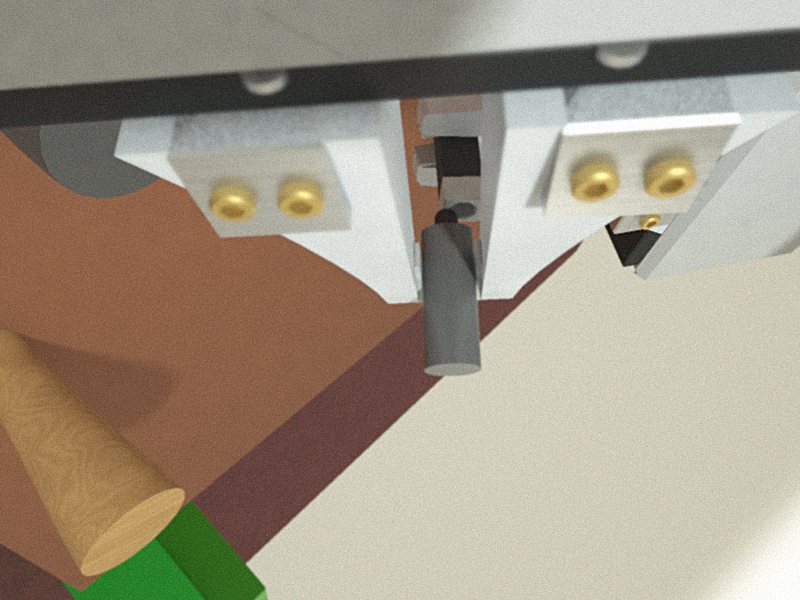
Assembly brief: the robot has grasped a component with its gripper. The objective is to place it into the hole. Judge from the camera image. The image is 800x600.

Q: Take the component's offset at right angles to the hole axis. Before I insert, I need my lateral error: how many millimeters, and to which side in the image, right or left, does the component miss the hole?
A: 3.6 mm, left
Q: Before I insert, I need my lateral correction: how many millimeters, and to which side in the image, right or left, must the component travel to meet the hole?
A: 3.6 mm, right
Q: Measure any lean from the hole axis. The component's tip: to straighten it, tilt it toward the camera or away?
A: Away, by 2°.
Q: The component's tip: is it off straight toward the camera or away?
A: Toward, by 2°.
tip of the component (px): (445, 213)
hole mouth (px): (462, 211)
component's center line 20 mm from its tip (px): (449, 298)
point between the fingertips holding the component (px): (449, 289)
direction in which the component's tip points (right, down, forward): [-0.01, -0.91, 0.42]
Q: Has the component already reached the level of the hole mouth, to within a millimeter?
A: yes
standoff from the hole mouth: 0.0002 m
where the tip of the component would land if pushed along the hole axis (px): (445, 212)
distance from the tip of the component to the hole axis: 0.0036 m
